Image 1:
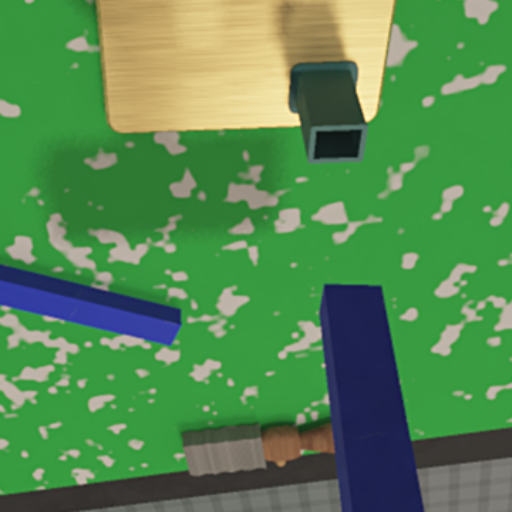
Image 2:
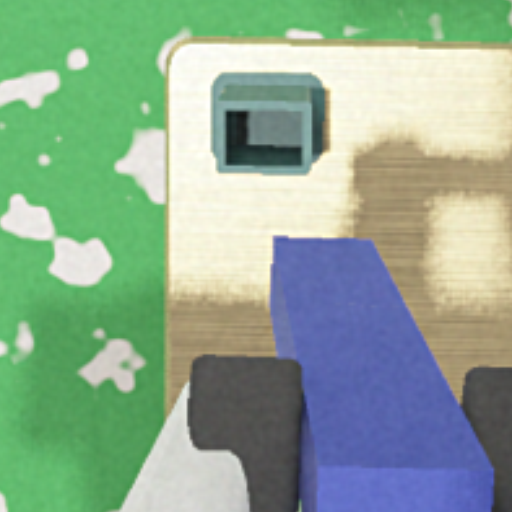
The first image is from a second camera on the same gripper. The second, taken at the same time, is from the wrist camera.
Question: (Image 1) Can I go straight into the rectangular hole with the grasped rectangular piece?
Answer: Not yet. Swing the grasped rectangular piece's back end 3° right, pivoting on its tip. Shift the grasped rectangular piece 5 mm right and 9 mm to the far side. Then push it straight in.
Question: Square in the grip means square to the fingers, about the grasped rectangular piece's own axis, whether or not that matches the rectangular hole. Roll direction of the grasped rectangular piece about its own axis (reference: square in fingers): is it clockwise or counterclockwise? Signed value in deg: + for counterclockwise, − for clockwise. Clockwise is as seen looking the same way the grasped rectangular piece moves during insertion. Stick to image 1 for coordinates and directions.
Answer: 0
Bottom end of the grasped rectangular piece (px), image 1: (349, 299)
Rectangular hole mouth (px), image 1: (337, 144)
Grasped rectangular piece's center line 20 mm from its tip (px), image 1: (362, 381)
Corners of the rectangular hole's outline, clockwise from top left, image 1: (316, 131), (362, 129), (358, 157), (313, 159)
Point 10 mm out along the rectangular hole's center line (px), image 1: (343, 169)
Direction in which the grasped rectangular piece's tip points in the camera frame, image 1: [0.06, -0.72, 0.69]
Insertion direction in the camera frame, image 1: [0.01, -0.72, 0.70]
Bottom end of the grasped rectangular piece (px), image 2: (320, 272)
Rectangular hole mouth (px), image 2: (263, 138)
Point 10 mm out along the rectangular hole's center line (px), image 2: (261, 147)
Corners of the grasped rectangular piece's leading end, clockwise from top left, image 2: (272, 235), (371, 239), (367, 308), (269, 304)
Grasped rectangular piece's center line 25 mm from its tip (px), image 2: (337, 323)
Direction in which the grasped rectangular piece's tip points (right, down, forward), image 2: [-0.09, -0.19, 0.98]
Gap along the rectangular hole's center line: 60 mm
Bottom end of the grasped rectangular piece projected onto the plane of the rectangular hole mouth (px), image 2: (315, 188)
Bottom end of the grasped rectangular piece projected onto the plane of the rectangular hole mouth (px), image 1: (308, 120)
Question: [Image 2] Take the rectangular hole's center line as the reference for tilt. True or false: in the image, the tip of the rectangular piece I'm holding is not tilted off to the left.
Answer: False
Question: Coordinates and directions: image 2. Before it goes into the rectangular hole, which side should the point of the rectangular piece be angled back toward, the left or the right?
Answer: It should be angled back toward the right.
